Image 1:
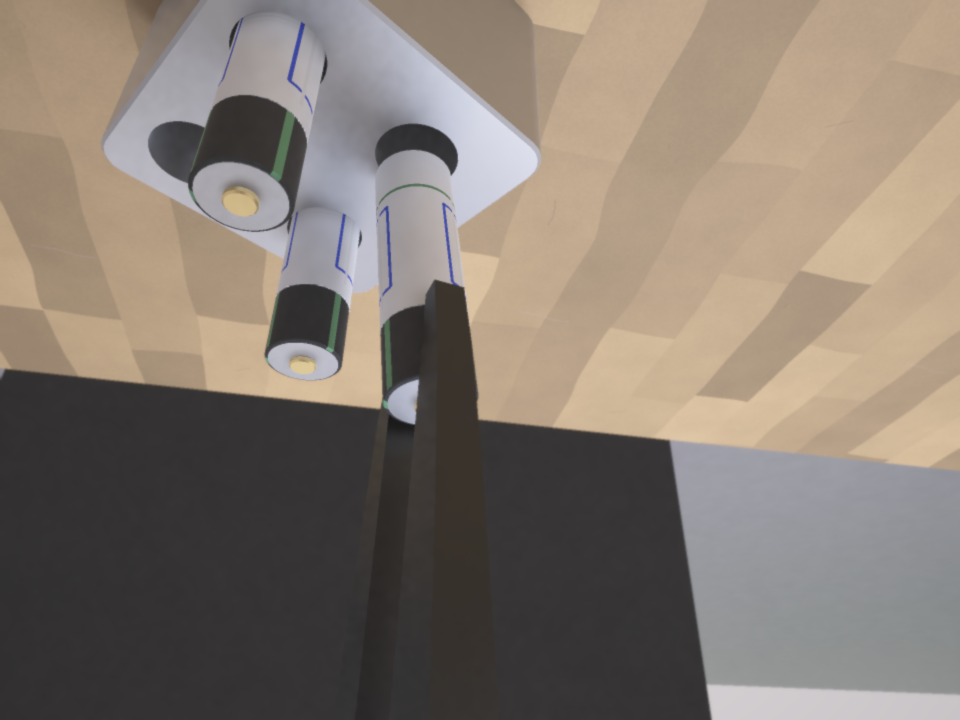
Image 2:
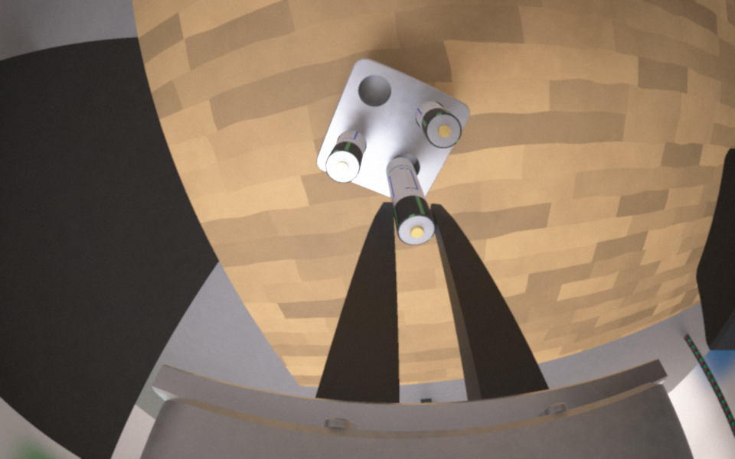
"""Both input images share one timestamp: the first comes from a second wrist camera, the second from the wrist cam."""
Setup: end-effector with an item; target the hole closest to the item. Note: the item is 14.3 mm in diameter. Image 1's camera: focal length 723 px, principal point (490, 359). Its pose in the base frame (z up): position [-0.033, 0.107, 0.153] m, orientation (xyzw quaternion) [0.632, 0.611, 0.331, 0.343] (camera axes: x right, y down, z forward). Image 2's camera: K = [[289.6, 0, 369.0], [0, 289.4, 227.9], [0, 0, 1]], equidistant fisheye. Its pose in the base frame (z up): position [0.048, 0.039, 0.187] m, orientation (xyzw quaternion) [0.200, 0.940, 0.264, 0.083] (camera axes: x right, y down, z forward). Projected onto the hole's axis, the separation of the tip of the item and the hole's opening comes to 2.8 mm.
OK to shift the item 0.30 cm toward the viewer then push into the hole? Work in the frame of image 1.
No. Tilt the item's back end 6.1 degrees to the left and 3.6 degrees away from the viewer, pivoting on its tip. Then make that move, and guide it straight in.
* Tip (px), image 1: (413, 179)
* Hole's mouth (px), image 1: (416, 157)
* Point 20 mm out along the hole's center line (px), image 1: (410, 236)
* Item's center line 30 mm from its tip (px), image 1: (422, 300)
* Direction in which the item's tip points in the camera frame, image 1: [-0.12, -0.81, 0.58]
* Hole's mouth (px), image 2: (405, 167)
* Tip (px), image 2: (399, 170)
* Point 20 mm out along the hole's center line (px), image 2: (407, 182)
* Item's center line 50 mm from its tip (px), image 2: (416, 230)
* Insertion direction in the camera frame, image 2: [0.05, -0.53, 0.85]
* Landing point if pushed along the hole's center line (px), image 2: (399, 168)
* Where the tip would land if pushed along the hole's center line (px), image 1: (414, 169)
